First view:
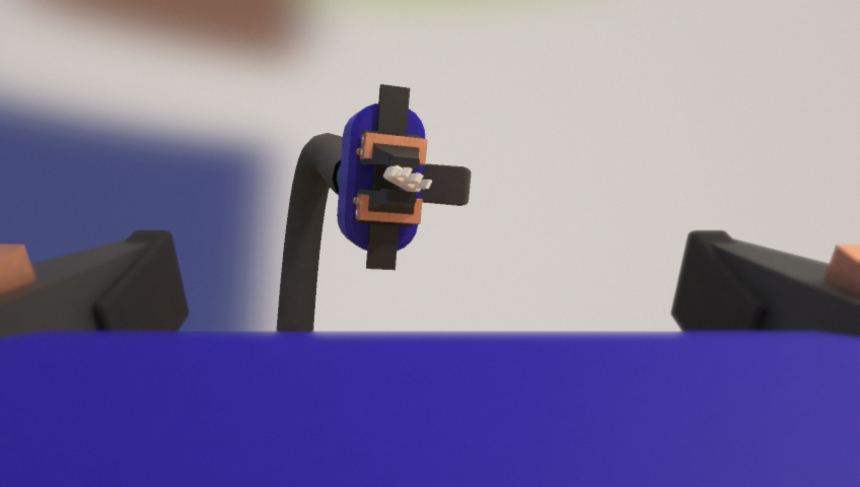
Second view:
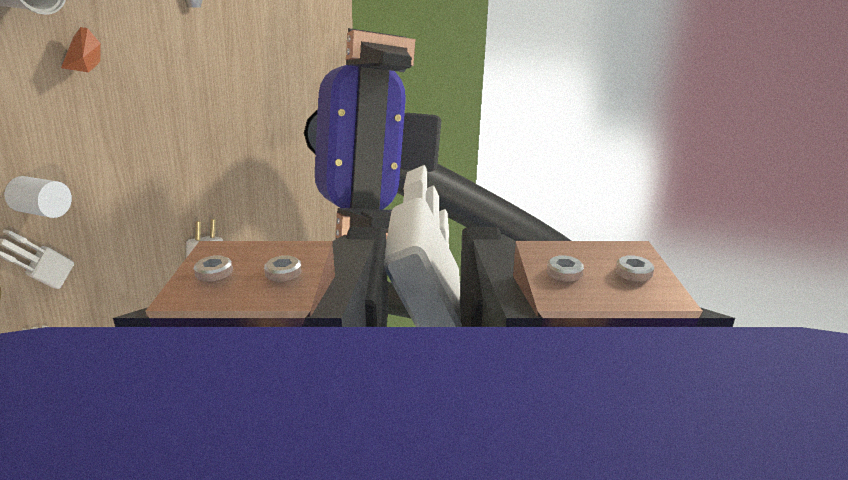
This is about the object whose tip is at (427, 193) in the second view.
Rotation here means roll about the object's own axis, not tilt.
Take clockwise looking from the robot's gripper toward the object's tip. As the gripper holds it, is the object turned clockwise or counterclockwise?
Counterclockwise
